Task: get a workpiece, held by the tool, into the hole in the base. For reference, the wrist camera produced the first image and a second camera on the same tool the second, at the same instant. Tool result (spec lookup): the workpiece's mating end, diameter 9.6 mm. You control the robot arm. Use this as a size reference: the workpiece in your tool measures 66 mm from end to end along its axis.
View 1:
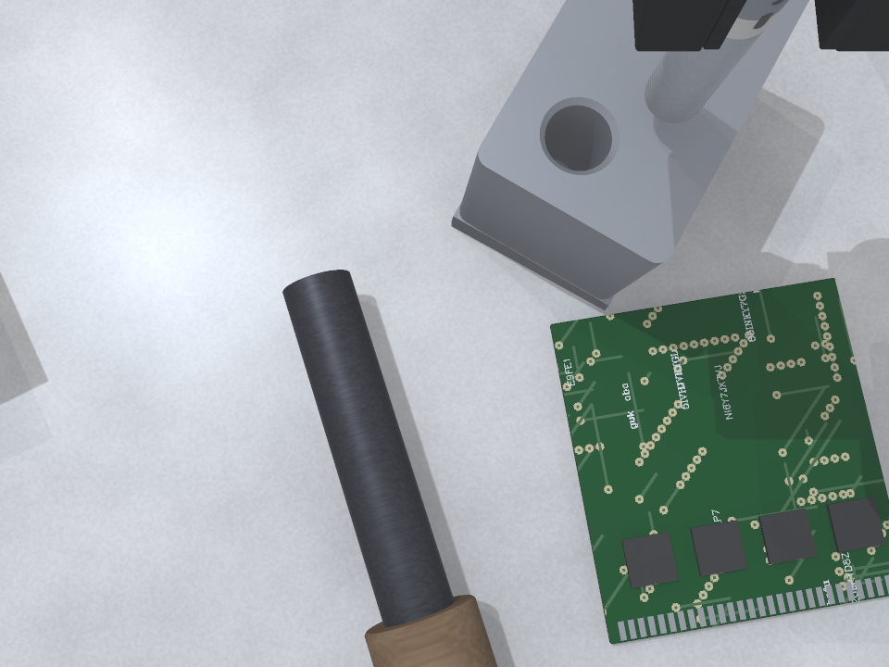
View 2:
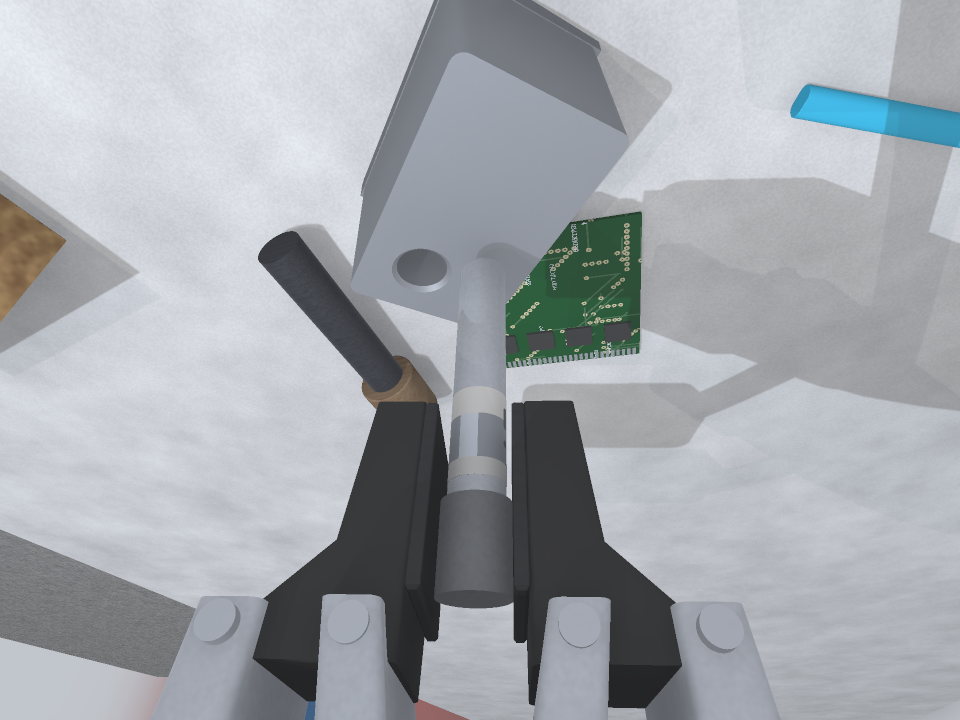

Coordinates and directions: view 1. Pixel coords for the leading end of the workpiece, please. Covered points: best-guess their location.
(672, 97)
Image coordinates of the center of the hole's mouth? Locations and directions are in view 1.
(579, 135)
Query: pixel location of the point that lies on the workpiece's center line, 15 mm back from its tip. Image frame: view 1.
(698, 59)
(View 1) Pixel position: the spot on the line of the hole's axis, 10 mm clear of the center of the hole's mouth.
(593, 113)
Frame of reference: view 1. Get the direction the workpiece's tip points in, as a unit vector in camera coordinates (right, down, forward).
[0.00, 0.10, 0.99]
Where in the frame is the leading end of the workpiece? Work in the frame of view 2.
(483, 272)
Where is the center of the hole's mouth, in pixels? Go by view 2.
(421, 271)
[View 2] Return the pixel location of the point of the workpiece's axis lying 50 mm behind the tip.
(476, 494)
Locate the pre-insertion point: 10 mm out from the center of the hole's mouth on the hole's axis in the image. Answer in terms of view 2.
(420, 303)
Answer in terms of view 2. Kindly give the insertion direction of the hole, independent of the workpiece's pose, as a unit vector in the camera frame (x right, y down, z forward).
[-0.05, -0.79, 0.61]
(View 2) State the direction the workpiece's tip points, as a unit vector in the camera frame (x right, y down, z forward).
[0.02, -0.81, 0.59]
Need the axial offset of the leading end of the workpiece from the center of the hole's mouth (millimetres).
6 mm
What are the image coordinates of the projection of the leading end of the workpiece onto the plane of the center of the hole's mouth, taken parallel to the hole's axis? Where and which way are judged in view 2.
(481, 252)
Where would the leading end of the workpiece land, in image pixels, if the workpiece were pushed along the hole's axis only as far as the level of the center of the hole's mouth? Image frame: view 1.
(660, 111)
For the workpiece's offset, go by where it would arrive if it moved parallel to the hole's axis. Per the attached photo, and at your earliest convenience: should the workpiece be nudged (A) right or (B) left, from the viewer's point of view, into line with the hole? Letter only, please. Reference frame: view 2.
B
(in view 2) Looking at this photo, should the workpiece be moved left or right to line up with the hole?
It should be moved left.
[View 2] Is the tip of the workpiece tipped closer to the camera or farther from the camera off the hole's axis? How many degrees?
Closer, 2°
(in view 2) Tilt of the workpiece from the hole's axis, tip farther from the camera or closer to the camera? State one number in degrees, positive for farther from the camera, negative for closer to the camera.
-2
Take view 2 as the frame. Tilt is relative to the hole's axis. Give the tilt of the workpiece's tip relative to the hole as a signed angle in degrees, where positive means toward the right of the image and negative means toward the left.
+4°
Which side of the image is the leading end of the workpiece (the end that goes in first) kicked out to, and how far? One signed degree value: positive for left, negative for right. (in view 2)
-4°
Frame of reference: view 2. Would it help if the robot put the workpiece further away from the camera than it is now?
Yes
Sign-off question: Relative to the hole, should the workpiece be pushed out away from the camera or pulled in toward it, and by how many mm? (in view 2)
Out away from the camera, 6 mm
